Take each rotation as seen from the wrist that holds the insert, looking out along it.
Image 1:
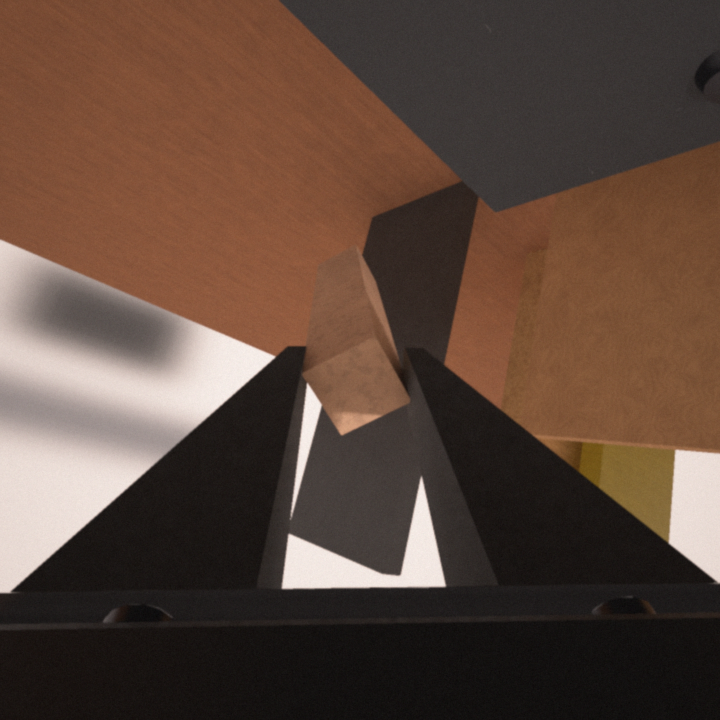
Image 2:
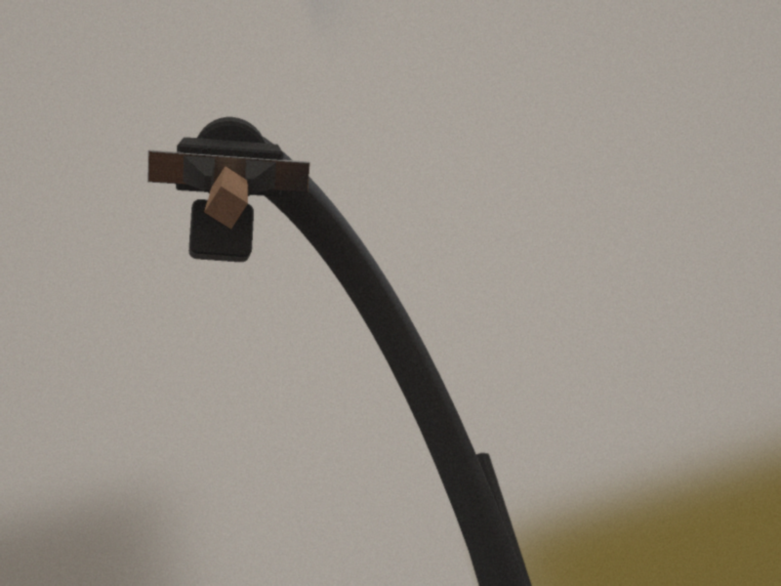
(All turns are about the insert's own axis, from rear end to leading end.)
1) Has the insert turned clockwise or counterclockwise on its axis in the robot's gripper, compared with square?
Counterclockwise
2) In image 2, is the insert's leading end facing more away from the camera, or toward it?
Toward
